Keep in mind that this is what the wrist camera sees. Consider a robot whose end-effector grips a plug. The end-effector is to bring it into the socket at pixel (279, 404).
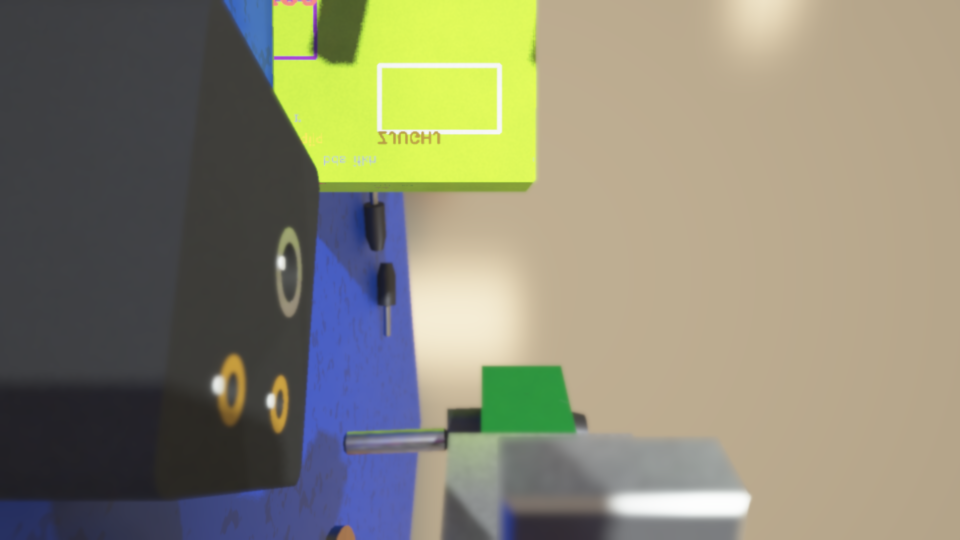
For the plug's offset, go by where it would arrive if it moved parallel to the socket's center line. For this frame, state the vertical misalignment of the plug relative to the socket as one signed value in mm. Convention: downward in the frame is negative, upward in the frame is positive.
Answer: -6.1 mm

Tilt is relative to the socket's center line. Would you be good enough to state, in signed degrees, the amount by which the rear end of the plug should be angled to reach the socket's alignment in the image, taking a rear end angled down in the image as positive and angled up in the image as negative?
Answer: +2°

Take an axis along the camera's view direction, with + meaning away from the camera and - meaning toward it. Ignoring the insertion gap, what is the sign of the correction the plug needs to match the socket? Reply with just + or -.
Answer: -

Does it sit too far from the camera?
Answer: Yes.
